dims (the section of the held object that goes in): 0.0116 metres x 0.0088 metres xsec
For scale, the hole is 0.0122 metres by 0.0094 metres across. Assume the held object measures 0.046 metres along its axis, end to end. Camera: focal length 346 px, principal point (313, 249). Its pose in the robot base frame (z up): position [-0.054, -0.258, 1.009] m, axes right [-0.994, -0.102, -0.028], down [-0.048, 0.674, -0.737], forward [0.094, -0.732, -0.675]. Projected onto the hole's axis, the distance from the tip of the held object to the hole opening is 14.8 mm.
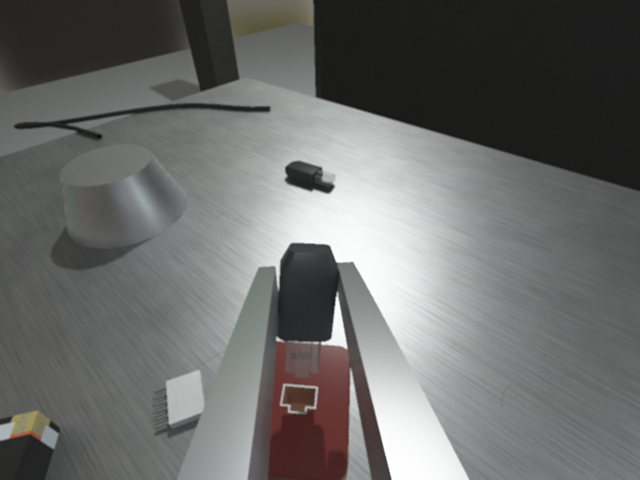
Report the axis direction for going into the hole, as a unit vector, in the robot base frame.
[0.00, 0.00, -1.00]
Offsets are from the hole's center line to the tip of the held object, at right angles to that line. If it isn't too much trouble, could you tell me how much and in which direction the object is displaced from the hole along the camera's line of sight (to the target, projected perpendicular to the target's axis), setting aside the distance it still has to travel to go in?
3.6 mm away from the camera
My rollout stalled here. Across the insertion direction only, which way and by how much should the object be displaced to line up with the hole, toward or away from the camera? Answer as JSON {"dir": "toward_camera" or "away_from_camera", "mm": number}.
{"dir": "toward_camera", "mm": 3.6}
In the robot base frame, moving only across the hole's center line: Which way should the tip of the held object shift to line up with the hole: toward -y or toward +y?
+y
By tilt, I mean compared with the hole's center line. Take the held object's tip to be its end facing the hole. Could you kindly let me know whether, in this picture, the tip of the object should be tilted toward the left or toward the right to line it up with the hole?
The tip should be tilted toward the right.
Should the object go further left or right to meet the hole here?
left
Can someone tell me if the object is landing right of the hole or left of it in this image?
It's landing right of it.
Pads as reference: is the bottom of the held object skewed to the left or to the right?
Left
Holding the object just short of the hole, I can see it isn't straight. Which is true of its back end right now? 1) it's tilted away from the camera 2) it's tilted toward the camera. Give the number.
1
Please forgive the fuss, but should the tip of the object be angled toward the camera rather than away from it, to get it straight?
No
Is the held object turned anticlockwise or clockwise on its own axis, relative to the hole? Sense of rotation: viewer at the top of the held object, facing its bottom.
Anticlockwise
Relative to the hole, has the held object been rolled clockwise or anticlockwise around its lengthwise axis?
Anticlockwise
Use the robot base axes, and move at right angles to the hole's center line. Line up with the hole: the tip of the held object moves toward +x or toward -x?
+x
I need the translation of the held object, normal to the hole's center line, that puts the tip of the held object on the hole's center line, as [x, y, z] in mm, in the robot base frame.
[1.1, 3.9, 0.0]
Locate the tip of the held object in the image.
(301, 366)
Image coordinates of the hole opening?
(299, 396)
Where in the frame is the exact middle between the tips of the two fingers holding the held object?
(307, 279)
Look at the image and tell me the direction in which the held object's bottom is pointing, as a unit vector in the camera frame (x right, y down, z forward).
[-0.07, 0.92, 0.38]
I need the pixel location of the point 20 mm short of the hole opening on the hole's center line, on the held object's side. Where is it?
(295, 369)
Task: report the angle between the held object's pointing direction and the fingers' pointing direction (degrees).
93.3°
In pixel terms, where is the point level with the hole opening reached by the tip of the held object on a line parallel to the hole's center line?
(303, 386)
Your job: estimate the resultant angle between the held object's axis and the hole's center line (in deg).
21.2°
